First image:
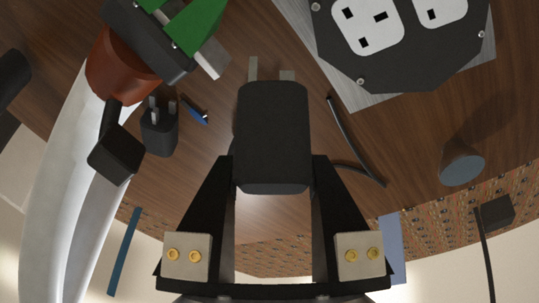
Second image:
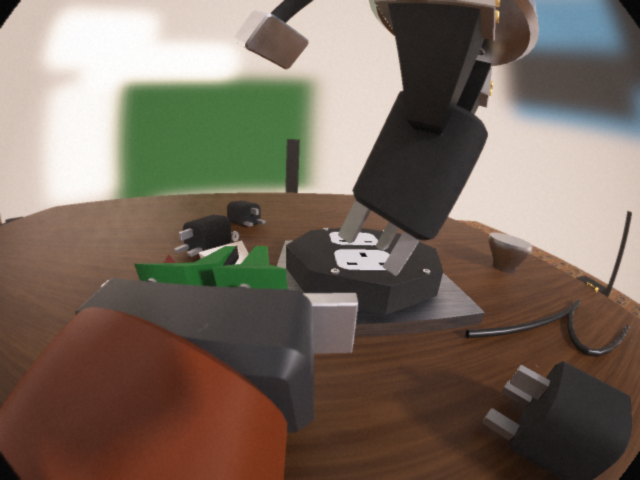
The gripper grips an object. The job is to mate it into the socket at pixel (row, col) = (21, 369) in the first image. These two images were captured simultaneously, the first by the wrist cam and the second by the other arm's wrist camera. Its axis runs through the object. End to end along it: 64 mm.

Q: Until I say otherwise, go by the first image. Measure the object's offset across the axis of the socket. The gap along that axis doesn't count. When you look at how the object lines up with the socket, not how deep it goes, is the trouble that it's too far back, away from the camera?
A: Yes
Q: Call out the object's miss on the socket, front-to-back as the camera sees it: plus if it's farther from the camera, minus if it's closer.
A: +12.7 mm
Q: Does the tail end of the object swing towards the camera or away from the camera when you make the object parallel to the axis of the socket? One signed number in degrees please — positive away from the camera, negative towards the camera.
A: -22
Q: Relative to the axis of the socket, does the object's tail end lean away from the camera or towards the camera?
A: Away
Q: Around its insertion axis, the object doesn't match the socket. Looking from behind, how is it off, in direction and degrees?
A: Clockwise by 37°
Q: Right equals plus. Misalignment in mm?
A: -58.6 mm
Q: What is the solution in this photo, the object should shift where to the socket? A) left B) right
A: B
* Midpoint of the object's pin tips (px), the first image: (273, 71)
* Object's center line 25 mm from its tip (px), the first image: (273, 112)
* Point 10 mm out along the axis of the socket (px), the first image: (373, 27)
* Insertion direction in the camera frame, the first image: [0.11, -0.78, 0.62]
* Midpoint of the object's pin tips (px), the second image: (375, 250)
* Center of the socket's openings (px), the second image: (365, 258)
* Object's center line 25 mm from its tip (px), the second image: (404, 199)
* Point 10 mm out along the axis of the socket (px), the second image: (366, 245)
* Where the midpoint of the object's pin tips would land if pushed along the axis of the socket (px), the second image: (367, 305)
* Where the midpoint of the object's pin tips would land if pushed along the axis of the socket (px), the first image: (277, 49)
